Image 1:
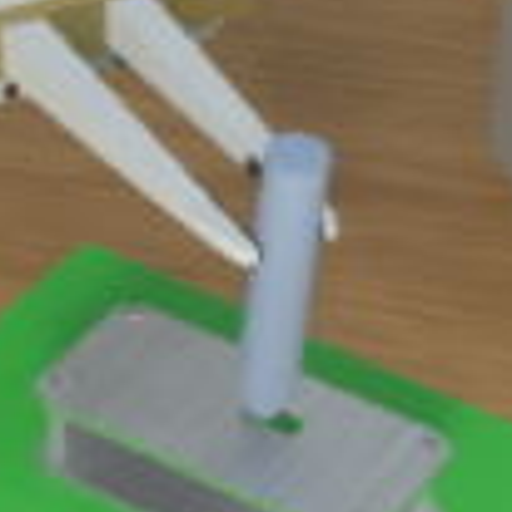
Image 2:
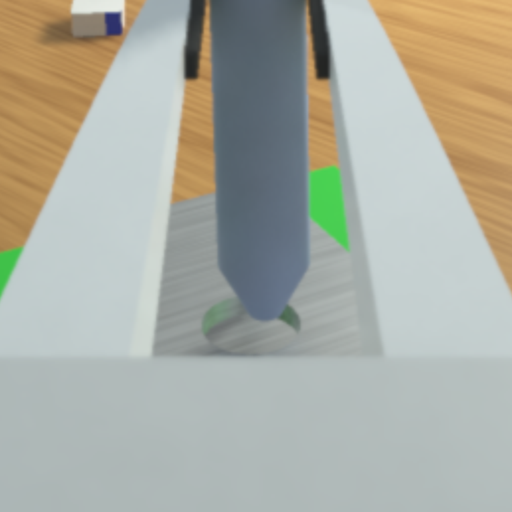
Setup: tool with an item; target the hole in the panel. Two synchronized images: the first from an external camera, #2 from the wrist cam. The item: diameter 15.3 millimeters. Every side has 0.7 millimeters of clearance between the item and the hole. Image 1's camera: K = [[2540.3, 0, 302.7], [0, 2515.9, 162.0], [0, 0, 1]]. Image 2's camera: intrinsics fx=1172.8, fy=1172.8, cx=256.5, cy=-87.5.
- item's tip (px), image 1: (263, 412)
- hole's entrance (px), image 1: (271, 418)
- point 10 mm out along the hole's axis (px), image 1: (273, 388)
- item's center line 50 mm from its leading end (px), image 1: (283, 263)
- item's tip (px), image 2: (265, 312)
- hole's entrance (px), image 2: (250, 323)
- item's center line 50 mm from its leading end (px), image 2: (258, 22)
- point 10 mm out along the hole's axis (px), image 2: (250, 270)
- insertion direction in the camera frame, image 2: [0.01, 0.97, 0.26]
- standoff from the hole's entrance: 2.4 mm
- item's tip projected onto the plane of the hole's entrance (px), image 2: (265, 325)
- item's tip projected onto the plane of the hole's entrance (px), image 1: (262, 419)

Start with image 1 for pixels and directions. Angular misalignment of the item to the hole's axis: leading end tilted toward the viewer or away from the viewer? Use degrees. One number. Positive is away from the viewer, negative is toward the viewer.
3

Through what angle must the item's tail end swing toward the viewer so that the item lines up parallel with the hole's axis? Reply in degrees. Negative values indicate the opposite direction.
-3

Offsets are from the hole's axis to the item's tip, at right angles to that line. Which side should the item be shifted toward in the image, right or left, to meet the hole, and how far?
Right, 2.3 mm

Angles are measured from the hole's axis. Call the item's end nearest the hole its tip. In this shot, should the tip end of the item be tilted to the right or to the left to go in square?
It should be tilted to the right.

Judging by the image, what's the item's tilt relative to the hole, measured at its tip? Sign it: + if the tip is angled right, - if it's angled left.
-3°

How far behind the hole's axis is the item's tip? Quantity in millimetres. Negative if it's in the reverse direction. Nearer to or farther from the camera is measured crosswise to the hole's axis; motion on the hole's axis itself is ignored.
-0.9
